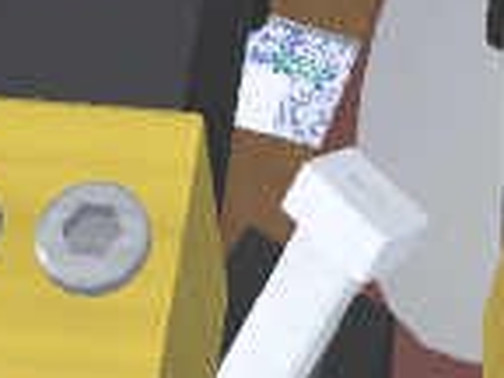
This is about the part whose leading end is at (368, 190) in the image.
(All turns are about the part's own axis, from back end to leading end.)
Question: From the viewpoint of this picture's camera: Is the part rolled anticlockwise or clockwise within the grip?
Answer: clockwise
